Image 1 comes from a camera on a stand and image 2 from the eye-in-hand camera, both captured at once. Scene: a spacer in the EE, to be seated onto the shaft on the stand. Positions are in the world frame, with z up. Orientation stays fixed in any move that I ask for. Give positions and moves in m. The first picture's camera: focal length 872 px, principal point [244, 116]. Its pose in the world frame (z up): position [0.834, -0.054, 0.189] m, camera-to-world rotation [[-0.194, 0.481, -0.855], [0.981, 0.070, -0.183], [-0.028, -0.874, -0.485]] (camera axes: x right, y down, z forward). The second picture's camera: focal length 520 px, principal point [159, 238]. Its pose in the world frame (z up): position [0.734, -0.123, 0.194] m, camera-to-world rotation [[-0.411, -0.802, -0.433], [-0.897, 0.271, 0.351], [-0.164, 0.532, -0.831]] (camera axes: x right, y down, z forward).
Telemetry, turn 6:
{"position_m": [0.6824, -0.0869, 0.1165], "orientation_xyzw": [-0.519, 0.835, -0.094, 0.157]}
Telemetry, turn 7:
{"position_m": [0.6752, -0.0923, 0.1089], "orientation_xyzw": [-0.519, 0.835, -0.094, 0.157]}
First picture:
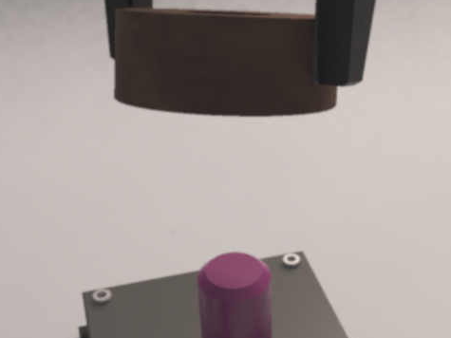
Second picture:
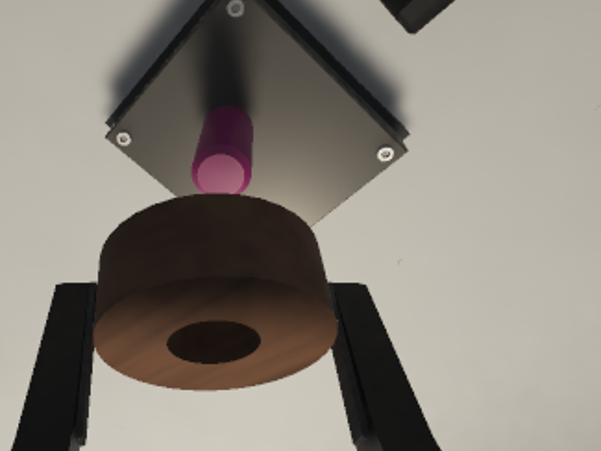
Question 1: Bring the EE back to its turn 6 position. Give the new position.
[0.6824, -0.0869, 0.1165]

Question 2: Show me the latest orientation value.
[-0.519, 0.835, -0.094, 0.157]

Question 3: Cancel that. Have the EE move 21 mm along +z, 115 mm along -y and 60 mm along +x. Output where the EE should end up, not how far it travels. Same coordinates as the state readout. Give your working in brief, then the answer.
Now at [0.6752, -0.0923, 0.1089]
Move by [0.0600, -0.1150, 0.0210]
x: 0.6752 + 0.0600 = 0.7352
y: -0.0923 - 0.1150 = -0.2073
z: 0.1089 + 0.0210 = 0.1299
=> [0.7352, -0.2073, 0.1299]

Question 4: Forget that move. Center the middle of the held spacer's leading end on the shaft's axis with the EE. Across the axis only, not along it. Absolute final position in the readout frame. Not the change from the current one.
[0.6752, -0.0921, 0.1089]
